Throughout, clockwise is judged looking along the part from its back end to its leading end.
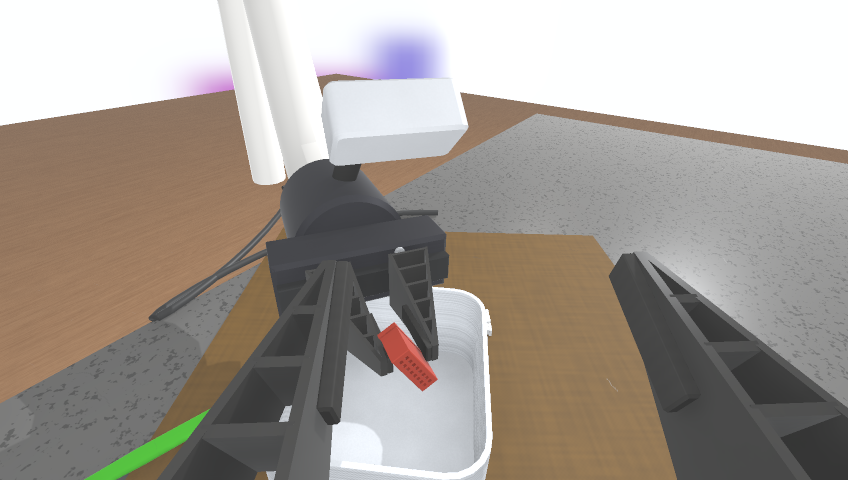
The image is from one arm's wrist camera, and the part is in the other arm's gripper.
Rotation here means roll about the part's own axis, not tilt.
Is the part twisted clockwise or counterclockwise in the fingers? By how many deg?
31° clockwise

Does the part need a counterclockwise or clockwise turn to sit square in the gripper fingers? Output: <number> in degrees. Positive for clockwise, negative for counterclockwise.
-31
